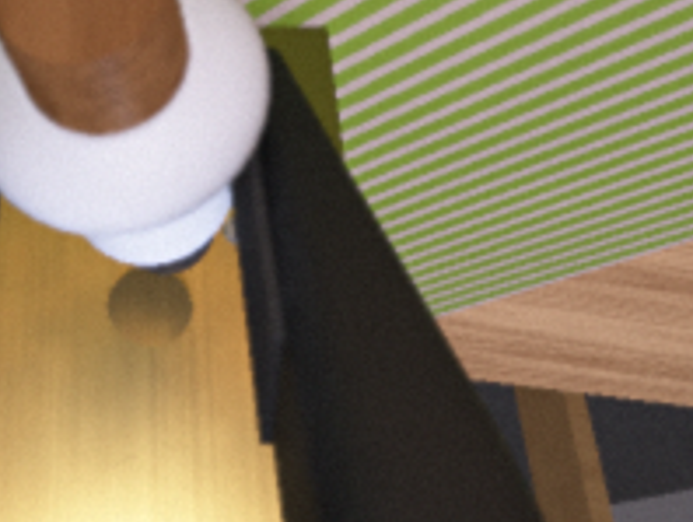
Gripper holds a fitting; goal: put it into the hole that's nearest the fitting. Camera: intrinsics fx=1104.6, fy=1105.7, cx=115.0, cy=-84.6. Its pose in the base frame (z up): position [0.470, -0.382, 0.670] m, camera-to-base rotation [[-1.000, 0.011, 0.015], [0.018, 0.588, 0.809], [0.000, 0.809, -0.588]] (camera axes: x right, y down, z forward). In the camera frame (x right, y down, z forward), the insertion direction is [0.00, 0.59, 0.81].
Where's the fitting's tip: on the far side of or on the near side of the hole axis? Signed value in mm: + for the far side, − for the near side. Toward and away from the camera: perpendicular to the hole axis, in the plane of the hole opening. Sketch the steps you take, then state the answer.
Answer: Tip at x=167, y=227, hole at x=150, y=301
Gap along the axis ≈ 28.3 mm
Pushed straight in, it lands at x=160, y=292
Its miss has a component of 10.6 px to the far side
Scale that way ≈ 6.46 px/mm
Offset = 10.6 / 6.46 = 1.6 mm
=> 1.6
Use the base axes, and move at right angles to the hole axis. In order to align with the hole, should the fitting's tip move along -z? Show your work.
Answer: Move right ≈ -1.4 mm, along [-0.99, 0.02, 0.12]
Move to the far side ≈ -1.6 mm, along [-0.12, 0.00, -0.99]
z: -1.4 × 0.12 + -1.6 × -0.99 = 1.4 mm
=> no
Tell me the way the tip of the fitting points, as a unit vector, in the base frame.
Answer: [-0.14, 0.99, -0.02]
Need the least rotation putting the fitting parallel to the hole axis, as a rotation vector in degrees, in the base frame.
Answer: [1, 0, -9]
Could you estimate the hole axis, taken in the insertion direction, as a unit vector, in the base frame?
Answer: [0.02, 1.00, 0.00]
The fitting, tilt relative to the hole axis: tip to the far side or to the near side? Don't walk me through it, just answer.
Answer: far side
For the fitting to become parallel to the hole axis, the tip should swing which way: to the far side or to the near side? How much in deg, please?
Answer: near side, 2 deg
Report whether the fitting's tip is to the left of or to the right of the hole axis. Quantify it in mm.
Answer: right, 1.4 mm
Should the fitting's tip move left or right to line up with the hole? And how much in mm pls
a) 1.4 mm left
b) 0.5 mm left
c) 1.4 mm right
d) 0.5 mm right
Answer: a
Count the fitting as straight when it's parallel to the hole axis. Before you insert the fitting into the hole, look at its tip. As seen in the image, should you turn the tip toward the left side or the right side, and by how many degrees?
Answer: The left side, 9 degrees
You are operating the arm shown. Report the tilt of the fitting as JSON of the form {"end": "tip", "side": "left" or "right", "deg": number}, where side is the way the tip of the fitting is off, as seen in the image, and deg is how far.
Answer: {"end": "tip", "side": "right", "deg": 9}
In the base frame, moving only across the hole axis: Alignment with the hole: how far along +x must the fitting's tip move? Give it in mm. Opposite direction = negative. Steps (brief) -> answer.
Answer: Move right ≈ -1.4 mm, along [-0.99, 0.02, 0.12]
Move to the far side ≈ -1.6 mm, along [-0.12, 0.00, -0.99]
x: -1.4 × -0.99 + -1.6 × -0.12 = 1.6 mm
=> 1.6
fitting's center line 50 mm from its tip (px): x=105, y=58
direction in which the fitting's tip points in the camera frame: [0.16, 0.56, 0.81]
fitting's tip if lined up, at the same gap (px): x=155, y=237
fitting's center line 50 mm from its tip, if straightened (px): x=186, y=45
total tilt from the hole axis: 9 deg
